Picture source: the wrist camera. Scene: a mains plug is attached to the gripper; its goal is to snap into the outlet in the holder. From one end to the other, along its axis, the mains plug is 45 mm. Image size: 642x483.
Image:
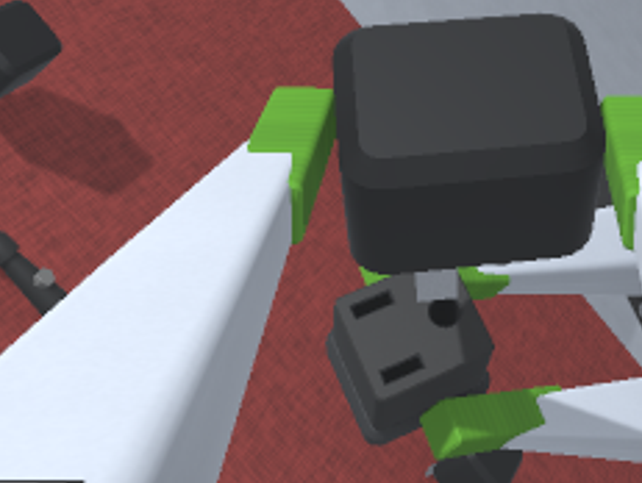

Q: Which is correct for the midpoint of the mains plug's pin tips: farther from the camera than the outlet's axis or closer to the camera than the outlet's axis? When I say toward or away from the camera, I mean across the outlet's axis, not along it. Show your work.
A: Tip at (464, 259), outlet at (414, 324)
Gap along the axis ≈ 21.0 mm
Pushed straight in, it lands at (453, 303)
Its miss has a component of 28.5 px farther from the camera
Scale that way ≈ 5.48 px/mm
Offset = 28.5 / 5.48 = 5.2 mm
Answer: Farther

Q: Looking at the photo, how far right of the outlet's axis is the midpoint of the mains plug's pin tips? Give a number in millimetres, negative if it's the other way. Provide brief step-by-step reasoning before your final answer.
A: Tip at (464, 259), outlet at (414, 324)
Gap along the axis ≈ 21.0 mm
Pushed straight in, it lands at (453, 303)
Its miss has a component of 34.0 px right
Scale that way ≈ 5.71 px/mm
Offset = 34.0 / 5.71 = 6.0 mm
Answer: 6.0

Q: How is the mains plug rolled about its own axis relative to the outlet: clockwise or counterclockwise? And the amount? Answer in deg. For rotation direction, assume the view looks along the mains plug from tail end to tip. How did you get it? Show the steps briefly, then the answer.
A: Across its tip, its midline runs from (413, 264) to (514, 254)
Matched to the outlet, that would run from (418, 278) to (509, 240)
So it's rolled about 20° clockwise
Answer: Clockwise, 20 deg

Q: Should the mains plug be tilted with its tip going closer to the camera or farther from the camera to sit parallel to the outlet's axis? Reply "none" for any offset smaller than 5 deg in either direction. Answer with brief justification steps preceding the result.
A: Tip at (464, 259)
30 mm back along its center line: (466, 150)
If it were straight, that would be at (483, 180)
The difference has a component of 27.7 px farther from the camera
At about 6.29 px/mm, that's 27.7 / 6.29 = 4.4 mm
Its tail end leans asin(4.4 / 30) = 8° that way, so its tip points closer to the camera
Answer: Farther

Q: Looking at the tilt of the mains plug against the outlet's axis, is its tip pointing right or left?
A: Right

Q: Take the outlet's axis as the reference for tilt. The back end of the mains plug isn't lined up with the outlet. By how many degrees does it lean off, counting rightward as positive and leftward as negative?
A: -6°
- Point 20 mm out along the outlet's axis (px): (421, 284)
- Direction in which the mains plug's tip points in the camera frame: [-0.05, 0.63, 0.77]
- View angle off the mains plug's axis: 31 deg
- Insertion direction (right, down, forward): [-0.14, 0.50, 0.86]
